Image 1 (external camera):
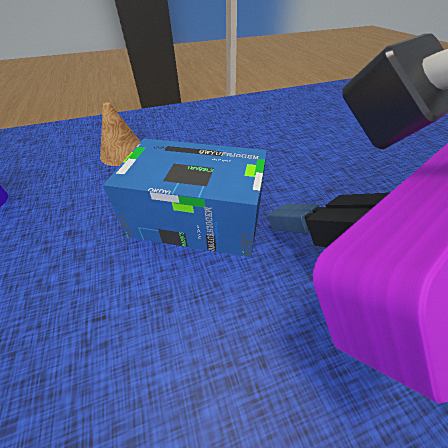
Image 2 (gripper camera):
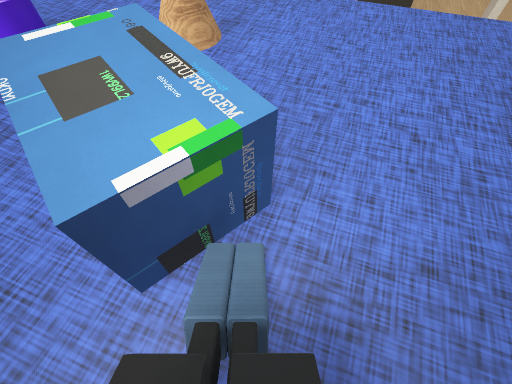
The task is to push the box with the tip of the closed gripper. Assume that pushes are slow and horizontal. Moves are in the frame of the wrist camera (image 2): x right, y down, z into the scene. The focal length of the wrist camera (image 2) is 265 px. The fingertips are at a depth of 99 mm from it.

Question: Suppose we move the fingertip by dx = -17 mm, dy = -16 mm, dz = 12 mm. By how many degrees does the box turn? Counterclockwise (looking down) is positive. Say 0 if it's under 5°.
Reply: 0

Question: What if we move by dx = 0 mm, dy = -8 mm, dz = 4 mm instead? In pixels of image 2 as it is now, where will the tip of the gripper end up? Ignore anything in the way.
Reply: (236, 236)

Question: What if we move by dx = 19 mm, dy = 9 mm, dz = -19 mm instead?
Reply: (294, 305)

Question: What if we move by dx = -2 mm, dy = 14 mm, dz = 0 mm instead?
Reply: (231, 296)
